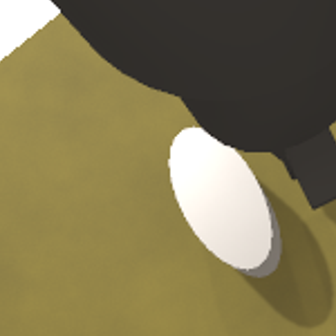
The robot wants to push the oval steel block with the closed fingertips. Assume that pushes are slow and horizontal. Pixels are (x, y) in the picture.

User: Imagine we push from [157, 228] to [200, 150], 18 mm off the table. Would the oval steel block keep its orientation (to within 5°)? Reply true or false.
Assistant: false
